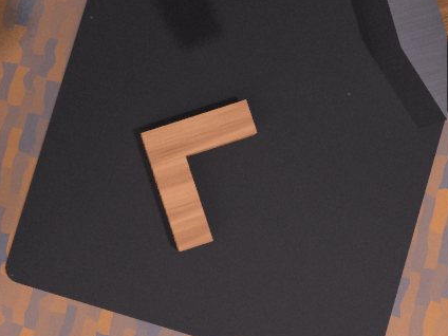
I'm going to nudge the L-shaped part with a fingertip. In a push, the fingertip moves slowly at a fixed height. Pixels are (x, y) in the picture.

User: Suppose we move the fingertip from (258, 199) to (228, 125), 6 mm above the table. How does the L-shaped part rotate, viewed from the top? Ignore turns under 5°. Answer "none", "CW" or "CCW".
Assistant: CCW
